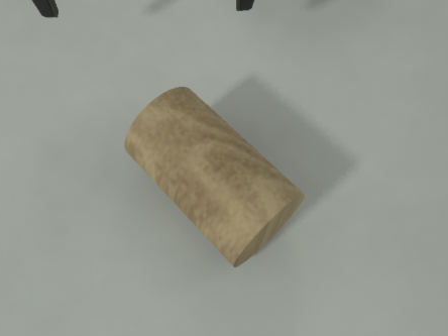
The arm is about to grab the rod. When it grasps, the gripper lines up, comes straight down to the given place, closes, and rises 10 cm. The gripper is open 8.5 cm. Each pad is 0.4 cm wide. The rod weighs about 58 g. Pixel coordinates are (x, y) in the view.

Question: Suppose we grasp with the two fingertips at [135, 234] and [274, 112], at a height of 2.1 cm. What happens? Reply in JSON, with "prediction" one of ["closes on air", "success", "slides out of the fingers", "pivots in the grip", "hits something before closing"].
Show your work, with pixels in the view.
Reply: Way in: clear.
The fingers overlap it by 2.1 cm from their tips.
Width at the pads: 4.1 cm
Once gripped, the pads press on it about 5° from head-on.
Weight: about 58 g
Center of mass: [211, 173], 0.2 cm horizontally from the middle of where it's gripped
The pads can hold that.
Answer: {"prediction": "success"}
